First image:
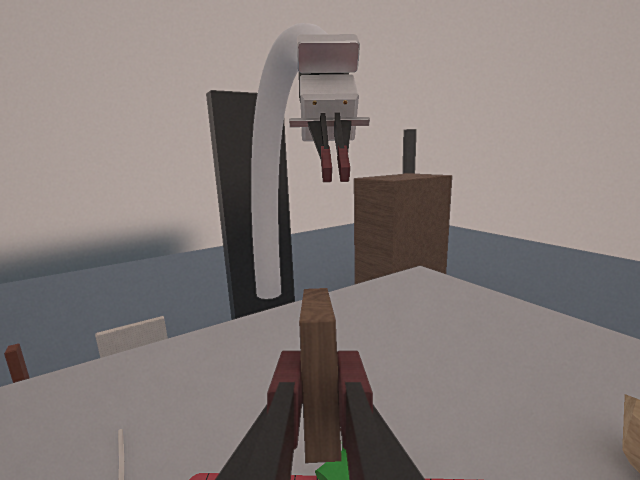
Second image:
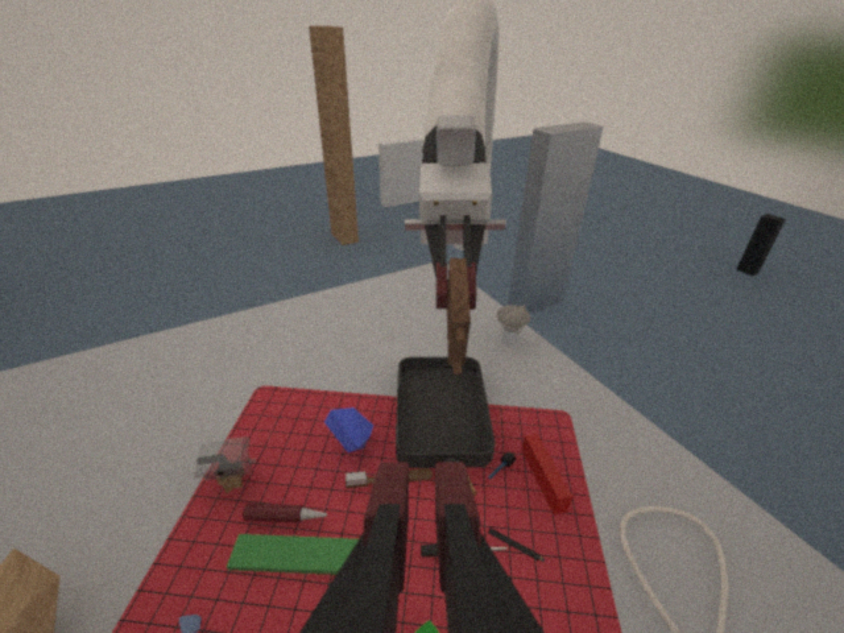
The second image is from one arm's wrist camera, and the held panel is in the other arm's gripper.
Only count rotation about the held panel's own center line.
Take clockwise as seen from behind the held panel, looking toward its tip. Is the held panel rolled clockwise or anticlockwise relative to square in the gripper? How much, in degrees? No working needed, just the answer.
2° anticlockwise
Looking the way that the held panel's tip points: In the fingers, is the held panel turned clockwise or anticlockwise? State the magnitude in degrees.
2° anticlockwise
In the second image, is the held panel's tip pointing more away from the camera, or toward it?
toward
